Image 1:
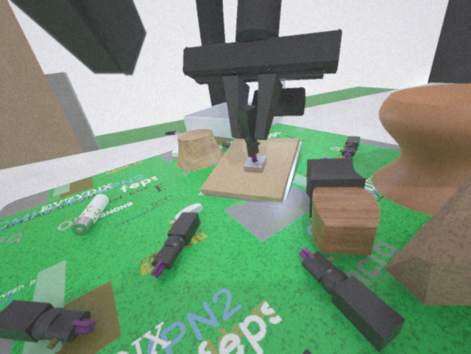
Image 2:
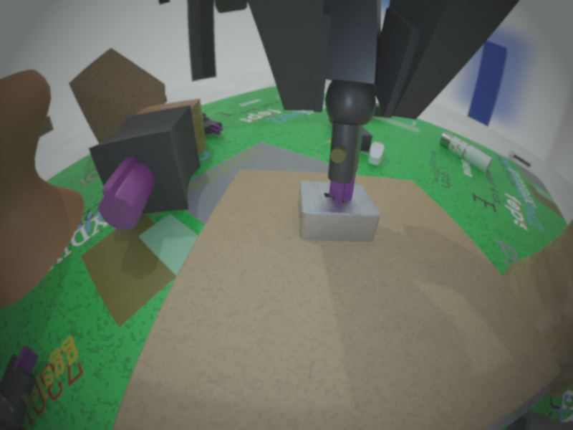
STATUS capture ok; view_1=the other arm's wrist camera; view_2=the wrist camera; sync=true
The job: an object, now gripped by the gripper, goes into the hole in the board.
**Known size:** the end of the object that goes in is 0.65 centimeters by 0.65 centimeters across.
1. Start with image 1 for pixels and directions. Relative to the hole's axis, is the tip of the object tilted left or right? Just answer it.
left

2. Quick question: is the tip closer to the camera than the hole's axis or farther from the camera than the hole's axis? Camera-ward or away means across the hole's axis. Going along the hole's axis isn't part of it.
farther

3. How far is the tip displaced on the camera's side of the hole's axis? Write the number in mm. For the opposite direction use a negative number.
-1.7

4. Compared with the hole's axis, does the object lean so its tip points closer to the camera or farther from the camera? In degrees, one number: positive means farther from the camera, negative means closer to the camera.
-1

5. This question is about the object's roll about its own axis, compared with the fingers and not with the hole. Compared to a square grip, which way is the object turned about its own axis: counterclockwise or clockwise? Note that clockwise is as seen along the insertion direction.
clockwise

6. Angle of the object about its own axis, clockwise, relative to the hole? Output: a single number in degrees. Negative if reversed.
23

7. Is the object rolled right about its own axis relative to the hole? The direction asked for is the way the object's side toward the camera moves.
no
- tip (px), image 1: x=254, y=159
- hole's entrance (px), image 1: x=254, y=160
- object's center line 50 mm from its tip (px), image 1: x=248, y=116
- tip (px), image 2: x=340, y=197
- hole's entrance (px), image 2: x=336, y=195
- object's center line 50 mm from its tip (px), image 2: x=354, y=11
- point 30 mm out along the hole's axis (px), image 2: x=348, y=88
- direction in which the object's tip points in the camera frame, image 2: [-0.01, 0.85, 0.53]
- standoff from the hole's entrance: 0.3 mm
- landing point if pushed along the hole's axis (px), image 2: x=340, y=198
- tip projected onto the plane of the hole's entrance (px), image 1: x=254, y=159

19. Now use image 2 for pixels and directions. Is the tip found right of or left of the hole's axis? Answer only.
right

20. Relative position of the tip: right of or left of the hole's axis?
right
